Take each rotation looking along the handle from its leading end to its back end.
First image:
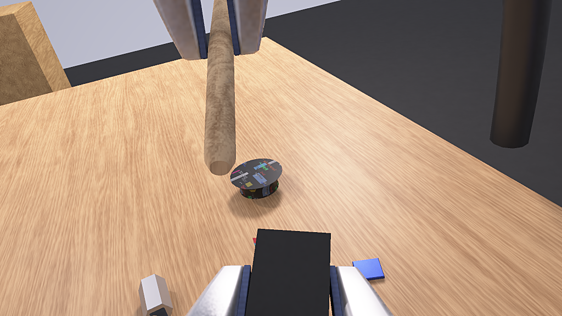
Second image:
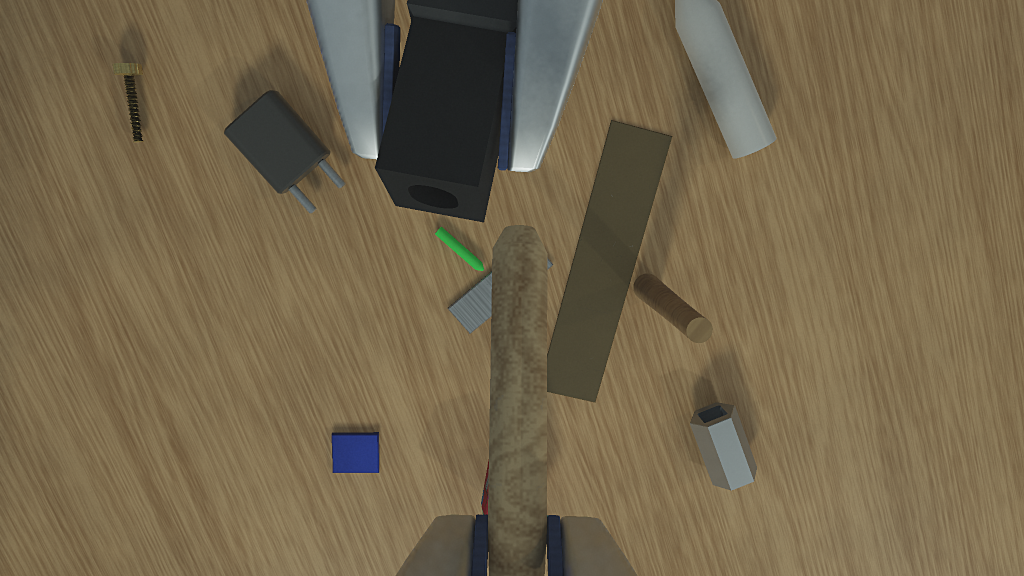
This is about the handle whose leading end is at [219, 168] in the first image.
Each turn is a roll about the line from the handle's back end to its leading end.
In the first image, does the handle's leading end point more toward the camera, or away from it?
toward
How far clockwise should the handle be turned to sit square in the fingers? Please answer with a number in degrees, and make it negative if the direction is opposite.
-10
